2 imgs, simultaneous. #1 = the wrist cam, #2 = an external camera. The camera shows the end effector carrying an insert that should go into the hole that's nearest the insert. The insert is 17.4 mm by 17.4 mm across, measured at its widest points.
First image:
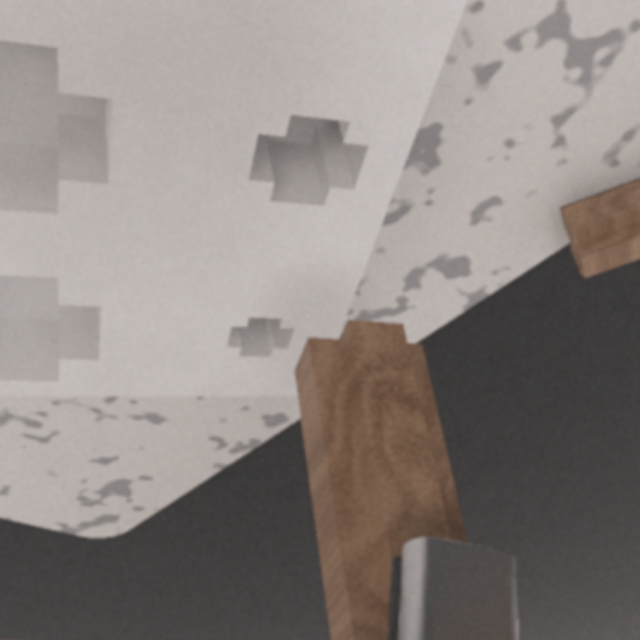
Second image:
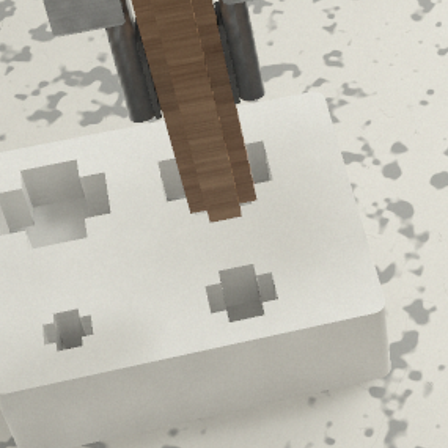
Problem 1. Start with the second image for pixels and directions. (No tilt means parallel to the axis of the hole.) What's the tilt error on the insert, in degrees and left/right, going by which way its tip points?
2° right

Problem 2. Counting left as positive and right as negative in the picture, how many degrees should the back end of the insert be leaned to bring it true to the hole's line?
-2°

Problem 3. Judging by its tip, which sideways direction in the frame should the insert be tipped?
Left

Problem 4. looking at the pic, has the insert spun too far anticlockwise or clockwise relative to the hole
clockwise

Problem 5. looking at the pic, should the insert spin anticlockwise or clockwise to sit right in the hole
anticlockwise

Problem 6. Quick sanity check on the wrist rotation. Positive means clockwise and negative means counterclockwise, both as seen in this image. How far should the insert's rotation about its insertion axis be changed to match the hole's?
-2°

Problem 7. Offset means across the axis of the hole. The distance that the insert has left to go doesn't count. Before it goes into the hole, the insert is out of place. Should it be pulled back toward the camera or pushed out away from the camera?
Pushed out
